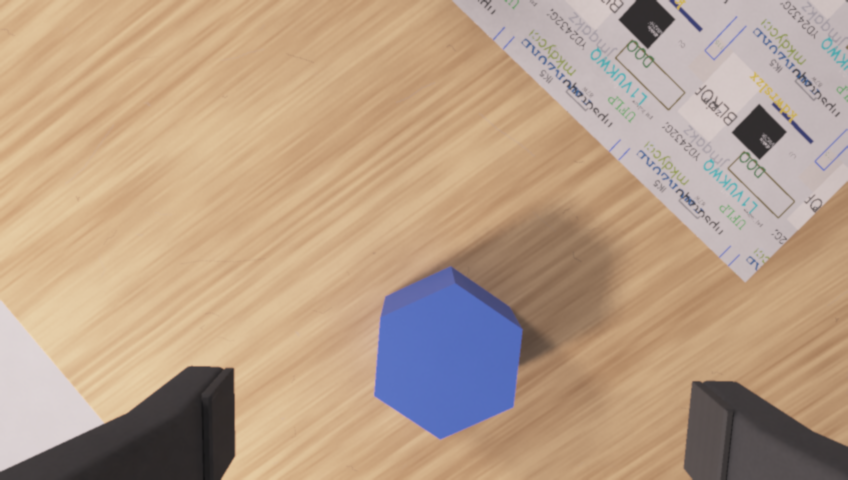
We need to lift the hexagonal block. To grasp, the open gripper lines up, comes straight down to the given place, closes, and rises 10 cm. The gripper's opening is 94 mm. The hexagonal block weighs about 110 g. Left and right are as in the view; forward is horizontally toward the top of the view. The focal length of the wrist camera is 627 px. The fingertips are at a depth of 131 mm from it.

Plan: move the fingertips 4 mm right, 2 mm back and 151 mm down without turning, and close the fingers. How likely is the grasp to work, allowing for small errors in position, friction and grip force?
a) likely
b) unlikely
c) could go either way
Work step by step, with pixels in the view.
Open fingertips: (344, 275) and (554, 282)
Their height above the table: 24 mm
Way in: clear.
The fingers overlap it by 15 mm from their tips.
They meet a corner or a slope.
That's too steep for friction to hold.
Answer: b

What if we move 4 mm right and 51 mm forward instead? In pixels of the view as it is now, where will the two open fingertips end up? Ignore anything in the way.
(243, 162) and (721, 177)

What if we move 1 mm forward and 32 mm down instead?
(271, 355) and (635, 365)

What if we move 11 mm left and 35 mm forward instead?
(173, 245) and (643, 260)

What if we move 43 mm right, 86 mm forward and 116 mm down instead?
(433, 60) and (685, 69)

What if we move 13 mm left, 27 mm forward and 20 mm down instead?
(199, 264) and (603, 276)

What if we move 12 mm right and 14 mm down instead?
(304, 386) and (712, 398)
